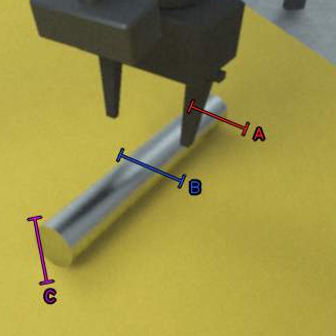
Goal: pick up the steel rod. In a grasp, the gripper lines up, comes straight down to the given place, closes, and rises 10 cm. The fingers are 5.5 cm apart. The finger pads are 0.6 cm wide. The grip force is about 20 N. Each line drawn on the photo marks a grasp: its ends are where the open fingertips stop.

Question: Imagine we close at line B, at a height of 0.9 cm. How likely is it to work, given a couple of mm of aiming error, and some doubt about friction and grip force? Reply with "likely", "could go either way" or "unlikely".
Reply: likely
